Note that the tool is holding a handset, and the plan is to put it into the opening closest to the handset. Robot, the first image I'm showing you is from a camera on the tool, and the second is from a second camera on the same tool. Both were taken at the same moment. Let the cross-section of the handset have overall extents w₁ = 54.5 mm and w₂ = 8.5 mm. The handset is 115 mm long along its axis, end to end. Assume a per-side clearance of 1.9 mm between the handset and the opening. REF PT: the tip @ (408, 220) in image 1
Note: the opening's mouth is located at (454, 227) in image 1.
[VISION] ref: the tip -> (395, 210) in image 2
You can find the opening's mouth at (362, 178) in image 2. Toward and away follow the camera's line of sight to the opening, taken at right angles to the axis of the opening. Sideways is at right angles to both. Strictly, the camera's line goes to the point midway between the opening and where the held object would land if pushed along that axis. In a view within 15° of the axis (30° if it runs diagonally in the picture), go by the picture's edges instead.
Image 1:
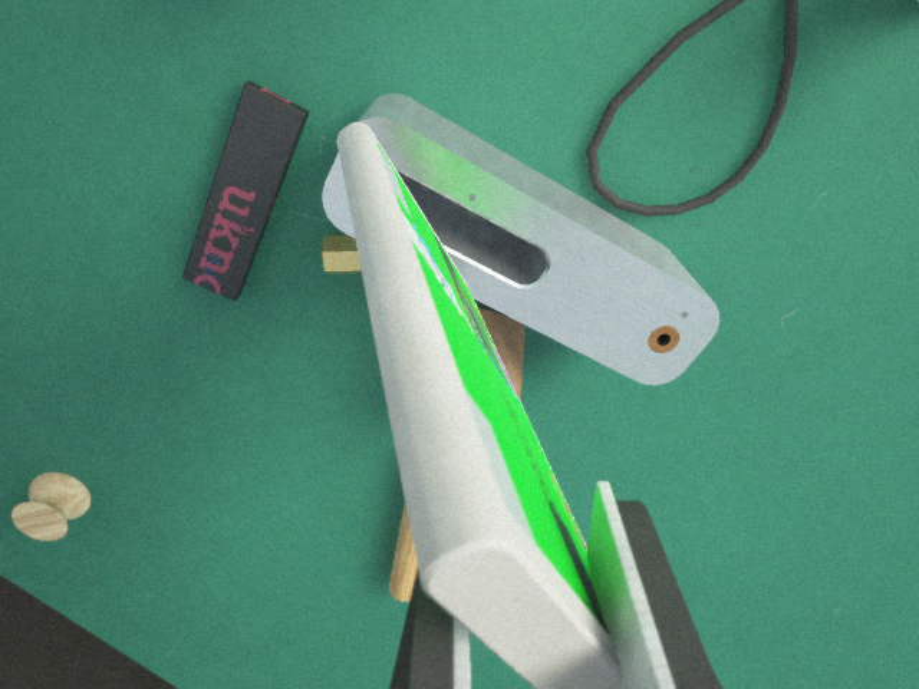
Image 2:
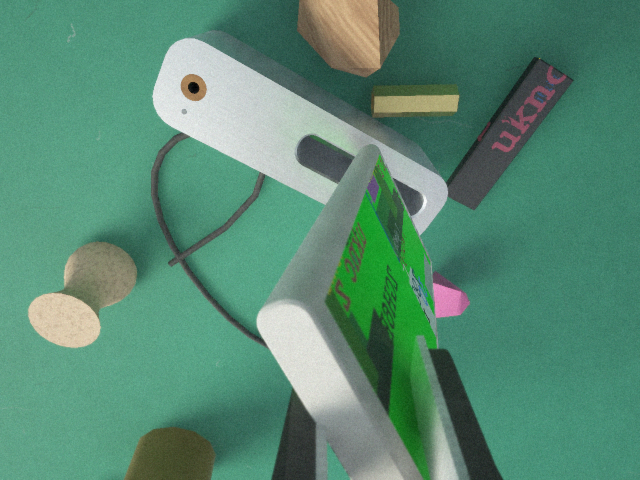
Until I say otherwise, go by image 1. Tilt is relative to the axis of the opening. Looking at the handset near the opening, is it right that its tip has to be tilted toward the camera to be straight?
No
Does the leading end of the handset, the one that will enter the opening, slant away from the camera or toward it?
toward
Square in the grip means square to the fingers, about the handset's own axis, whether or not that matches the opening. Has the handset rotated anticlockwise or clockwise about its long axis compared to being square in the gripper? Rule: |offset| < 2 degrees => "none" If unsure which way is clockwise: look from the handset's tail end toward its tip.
anticlockwise
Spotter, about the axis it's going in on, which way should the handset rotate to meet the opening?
Counterclockwise
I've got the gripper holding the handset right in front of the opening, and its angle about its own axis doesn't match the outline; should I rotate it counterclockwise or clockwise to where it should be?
Rotate it 32° counterclockwise.
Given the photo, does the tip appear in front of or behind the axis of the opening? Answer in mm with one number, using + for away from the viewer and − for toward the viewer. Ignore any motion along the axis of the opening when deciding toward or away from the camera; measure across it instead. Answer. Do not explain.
-6
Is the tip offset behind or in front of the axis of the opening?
in front
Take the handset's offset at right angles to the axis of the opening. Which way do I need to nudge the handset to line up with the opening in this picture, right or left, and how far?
Right, 12 mm
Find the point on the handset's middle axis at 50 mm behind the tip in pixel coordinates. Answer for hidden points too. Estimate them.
(448, 330)
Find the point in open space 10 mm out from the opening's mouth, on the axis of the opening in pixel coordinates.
(454, 240)
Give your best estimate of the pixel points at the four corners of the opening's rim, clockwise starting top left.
(368, 156), (554, 257), (531, 292), (349, 196)
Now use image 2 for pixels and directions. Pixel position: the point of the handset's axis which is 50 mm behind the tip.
(388, 265)
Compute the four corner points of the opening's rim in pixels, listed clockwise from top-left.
(306, 130), (429, 198), (412, 221), (292, 157)
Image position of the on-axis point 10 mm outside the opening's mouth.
(364, 187)
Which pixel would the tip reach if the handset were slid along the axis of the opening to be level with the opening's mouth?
(389, 194)
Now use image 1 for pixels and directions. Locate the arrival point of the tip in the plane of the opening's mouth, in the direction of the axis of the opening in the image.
(411, 203)
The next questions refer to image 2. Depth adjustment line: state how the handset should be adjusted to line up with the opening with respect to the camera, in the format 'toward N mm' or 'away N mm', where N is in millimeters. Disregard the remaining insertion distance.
toward 11 mm
